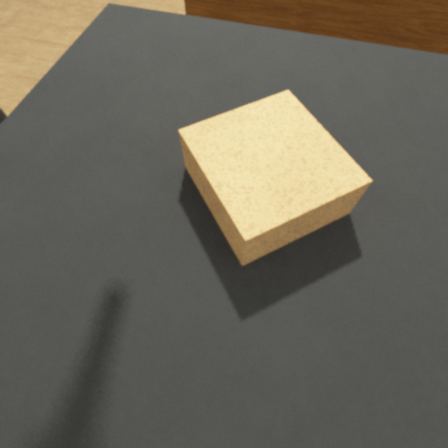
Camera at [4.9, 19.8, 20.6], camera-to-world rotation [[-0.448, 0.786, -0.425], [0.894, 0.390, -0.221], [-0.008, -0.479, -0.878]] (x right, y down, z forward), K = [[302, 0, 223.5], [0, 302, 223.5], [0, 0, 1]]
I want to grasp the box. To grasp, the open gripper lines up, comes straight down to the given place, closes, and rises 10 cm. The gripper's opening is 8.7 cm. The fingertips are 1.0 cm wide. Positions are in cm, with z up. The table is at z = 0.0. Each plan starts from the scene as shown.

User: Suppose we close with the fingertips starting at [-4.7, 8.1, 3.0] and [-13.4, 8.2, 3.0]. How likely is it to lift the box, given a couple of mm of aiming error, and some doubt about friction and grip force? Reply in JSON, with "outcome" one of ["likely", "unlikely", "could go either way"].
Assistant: {"outcome": "unlikely"}

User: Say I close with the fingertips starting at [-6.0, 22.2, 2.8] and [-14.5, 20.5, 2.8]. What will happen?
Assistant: It slips out as the fingers close.
